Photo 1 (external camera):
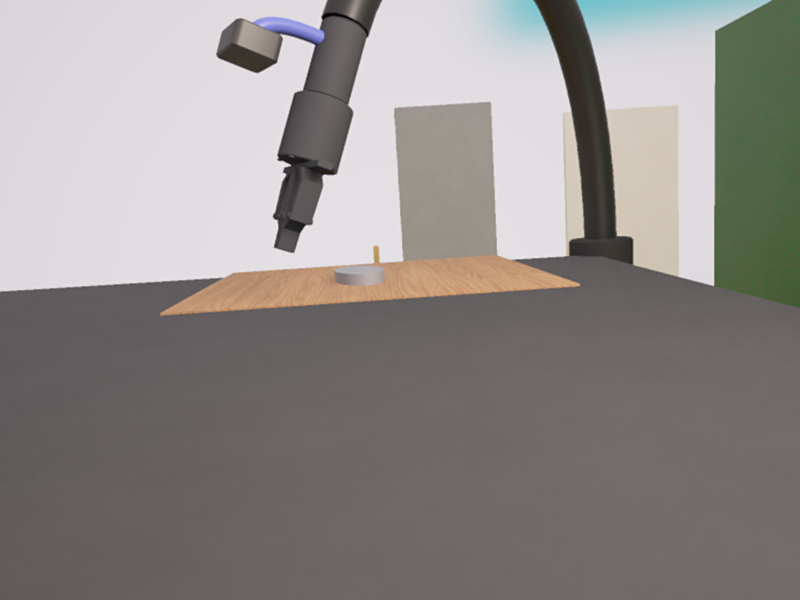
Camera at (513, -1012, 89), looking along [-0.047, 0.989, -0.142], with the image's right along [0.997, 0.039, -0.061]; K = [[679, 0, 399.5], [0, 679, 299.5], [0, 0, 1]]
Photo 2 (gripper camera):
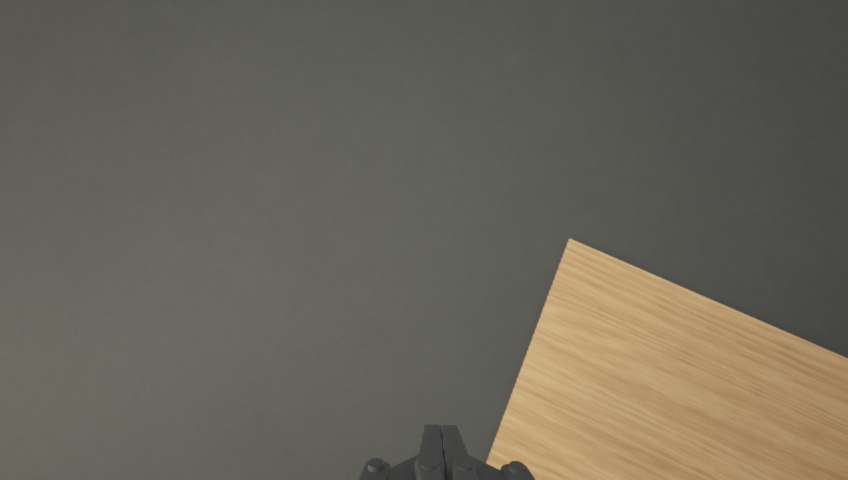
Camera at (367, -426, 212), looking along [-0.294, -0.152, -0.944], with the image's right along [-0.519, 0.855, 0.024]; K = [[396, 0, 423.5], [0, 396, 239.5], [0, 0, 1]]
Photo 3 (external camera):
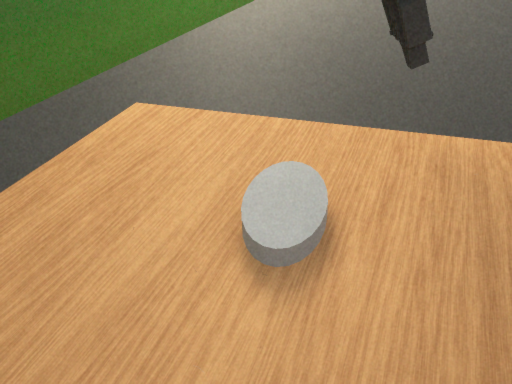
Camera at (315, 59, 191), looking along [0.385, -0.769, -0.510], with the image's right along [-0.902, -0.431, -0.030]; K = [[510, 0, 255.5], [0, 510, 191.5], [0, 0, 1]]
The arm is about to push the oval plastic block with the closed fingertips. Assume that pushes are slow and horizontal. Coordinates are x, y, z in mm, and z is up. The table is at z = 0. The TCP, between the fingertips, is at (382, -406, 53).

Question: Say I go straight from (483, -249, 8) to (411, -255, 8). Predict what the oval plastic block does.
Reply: It slides, and turns clockwise by about 40° (seen from above).
